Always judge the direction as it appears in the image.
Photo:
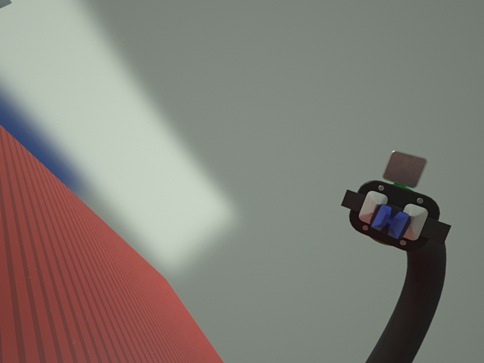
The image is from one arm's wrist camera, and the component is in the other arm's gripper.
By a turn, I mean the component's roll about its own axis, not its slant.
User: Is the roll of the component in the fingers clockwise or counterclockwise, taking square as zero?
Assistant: clockwise
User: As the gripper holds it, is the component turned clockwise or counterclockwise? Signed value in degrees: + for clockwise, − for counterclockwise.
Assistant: 4
